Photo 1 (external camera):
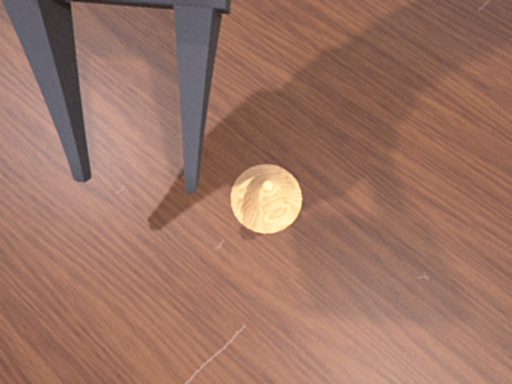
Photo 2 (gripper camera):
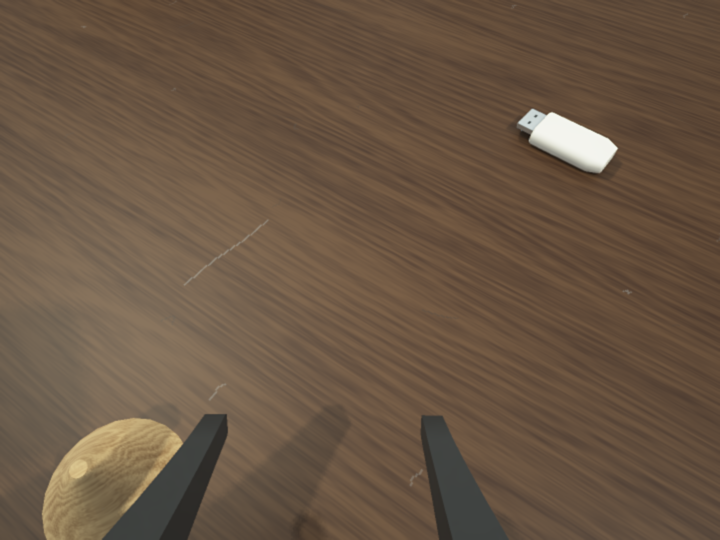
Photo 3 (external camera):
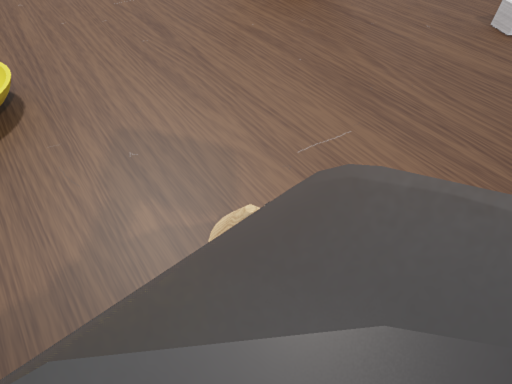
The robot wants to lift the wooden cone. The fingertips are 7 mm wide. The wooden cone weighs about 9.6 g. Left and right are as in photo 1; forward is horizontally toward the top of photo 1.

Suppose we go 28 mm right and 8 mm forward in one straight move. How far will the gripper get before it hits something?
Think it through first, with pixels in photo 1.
Path of the gripper's tip: [137, 185] to [194, 170]
Height above the table: 38 mm to 38 mm
Nothing is in the way.
Answer: All the way
